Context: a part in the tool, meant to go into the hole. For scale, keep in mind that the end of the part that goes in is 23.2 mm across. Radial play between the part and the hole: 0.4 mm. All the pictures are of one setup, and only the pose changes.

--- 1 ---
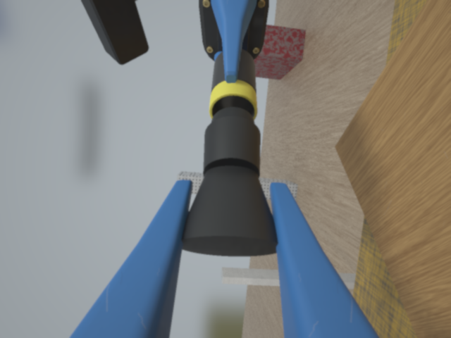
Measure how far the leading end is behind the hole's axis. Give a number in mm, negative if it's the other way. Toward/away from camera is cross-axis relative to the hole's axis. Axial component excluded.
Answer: 0
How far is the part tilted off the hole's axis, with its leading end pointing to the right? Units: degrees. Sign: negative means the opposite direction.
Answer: 0.0
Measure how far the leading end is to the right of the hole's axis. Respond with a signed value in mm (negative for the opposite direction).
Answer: 0
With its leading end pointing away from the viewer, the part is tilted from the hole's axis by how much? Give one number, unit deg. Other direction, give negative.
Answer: 0.0

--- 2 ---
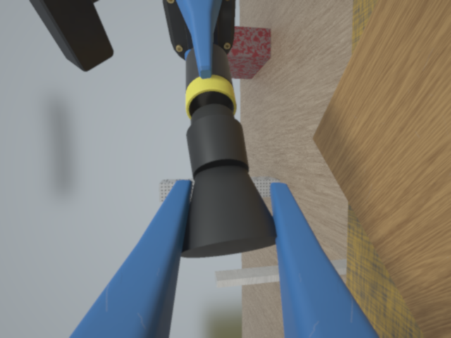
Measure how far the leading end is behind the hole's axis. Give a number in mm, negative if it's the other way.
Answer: 3
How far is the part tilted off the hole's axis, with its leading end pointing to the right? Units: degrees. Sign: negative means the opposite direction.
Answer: -2.8
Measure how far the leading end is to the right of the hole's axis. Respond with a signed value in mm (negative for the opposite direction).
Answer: 0
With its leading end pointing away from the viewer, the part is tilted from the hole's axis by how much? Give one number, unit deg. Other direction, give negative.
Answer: -5.1

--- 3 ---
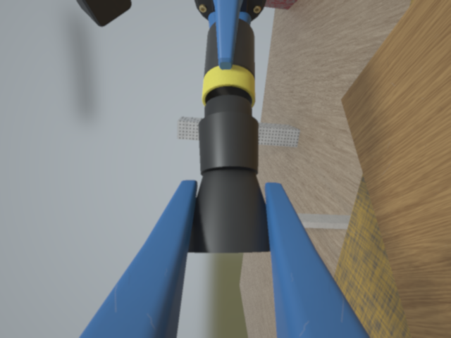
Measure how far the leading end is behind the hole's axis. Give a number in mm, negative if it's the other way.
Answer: -2
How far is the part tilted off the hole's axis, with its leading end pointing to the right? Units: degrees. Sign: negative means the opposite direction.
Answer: -2.9
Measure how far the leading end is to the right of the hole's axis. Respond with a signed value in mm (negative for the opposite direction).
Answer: 0
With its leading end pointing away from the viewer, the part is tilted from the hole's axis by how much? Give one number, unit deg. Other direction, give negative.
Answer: -5.9

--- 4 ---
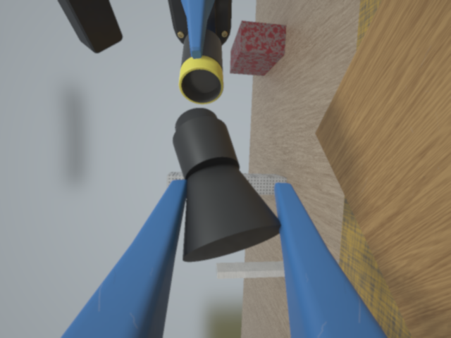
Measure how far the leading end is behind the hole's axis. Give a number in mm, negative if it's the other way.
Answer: 1
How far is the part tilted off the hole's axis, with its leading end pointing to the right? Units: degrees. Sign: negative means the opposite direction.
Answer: -15.0
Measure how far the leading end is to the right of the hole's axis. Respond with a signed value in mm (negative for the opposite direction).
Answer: -2

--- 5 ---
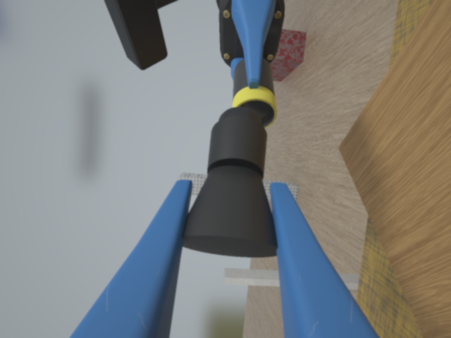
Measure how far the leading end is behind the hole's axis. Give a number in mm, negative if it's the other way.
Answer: -10
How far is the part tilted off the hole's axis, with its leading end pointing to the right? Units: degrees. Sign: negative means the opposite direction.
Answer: 3.9
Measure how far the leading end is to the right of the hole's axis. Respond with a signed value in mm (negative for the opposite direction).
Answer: -8
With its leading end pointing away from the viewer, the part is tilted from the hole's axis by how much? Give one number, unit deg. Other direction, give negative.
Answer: -0.8

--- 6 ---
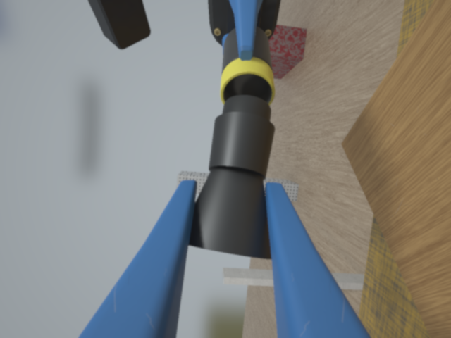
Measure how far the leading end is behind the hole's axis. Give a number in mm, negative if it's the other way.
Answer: 2
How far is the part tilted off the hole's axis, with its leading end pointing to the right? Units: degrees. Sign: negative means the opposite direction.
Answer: 9.4
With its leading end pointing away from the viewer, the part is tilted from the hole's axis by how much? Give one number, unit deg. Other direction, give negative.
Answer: -19.9
